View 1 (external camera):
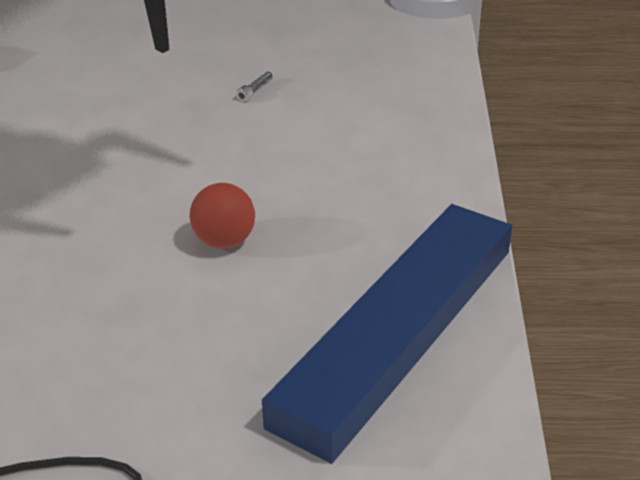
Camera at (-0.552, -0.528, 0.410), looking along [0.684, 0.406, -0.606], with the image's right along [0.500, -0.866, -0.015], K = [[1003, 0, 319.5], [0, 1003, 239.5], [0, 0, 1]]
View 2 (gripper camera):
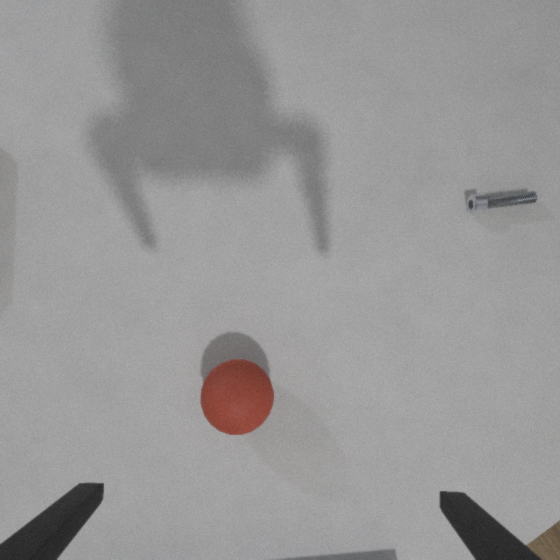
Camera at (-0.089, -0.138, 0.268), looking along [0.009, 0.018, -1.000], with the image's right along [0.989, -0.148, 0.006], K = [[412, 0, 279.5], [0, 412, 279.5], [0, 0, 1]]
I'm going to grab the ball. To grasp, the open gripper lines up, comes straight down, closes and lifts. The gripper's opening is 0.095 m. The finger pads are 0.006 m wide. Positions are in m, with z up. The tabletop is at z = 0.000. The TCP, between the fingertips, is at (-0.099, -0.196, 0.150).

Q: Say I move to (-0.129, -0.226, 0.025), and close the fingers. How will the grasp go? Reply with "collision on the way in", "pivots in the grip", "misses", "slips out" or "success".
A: misses

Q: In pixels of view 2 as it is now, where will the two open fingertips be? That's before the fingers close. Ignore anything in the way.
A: (150, 443) and (312, 447)

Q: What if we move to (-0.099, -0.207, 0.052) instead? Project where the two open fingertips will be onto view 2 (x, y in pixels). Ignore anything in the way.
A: (186, 418) and (368, 423)
